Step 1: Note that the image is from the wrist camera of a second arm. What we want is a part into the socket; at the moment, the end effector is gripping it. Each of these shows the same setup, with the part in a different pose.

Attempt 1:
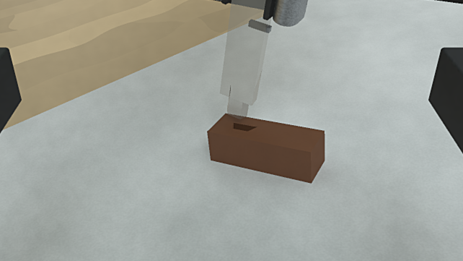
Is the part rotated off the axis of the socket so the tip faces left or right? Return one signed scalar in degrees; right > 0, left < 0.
-11
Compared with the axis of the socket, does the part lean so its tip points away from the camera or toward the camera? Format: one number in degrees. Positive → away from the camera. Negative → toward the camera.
11
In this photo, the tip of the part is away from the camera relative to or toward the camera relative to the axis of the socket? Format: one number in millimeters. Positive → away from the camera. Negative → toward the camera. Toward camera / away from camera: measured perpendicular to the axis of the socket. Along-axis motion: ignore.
5.2
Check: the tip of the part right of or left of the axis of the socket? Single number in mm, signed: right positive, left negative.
-2.6

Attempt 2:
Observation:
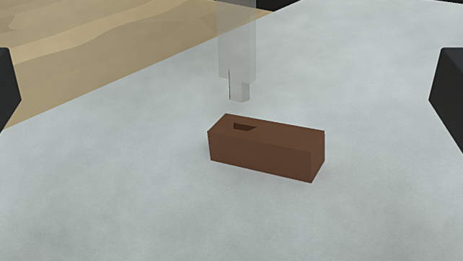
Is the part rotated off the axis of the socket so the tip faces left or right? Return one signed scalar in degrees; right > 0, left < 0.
-4
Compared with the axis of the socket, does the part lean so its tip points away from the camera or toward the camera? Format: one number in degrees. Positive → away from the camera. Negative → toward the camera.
0
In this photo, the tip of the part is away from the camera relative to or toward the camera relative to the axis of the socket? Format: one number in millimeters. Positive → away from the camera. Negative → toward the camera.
3.6
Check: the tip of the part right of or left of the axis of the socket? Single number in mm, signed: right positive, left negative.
-1.1

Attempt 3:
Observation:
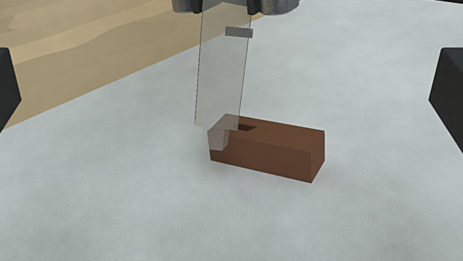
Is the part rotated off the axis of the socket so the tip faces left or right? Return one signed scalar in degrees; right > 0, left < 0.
-10
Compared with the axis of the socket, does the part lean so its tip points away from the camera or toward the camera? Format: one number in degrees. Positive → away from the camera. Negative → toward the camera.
5
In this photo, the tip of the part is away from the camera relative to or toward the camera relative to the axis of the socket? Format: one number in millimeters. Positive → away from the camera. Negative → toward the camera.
-30.6
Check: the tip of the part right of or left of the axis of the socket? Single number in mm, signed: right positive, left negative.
-11.2

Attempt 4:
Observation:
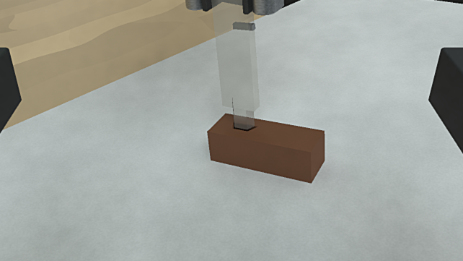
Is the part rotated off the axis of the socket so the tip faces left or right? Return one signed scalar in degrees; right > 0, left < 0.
0
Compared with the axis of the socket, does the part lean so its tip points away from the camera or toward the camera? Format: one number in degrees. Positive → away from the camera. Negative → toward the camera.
0
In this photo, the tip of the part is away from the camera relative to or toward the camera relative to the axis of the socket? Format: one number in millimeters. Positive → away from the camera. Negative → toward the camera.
0.0
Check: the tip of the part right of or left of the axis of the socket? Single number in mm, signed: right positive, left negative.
0.0

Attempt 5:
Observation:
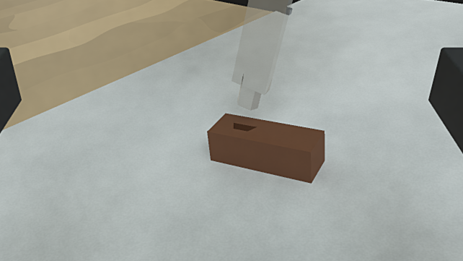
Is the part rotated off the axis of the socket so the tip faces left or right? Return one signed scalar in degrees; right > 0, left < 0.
-15
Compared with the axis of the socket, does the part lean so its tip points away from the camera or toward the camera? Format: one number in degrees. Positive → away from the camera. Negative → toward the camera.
5
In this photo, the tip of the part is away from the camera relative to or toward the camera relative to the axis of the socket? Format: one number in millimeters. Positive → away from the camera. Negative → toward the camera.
-1.0
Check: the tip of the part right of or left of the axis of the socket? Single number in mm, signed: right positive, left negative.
1.8
